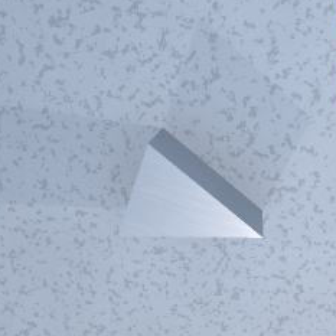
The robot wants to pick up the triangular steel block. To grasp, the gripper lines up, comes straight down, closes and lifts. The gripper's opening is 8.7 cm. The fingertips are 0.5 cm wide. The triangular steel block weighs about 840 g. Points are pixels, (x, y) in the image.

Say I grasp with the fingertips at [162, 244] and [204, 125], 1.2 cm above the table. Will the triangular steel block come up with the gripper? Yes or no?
Yes
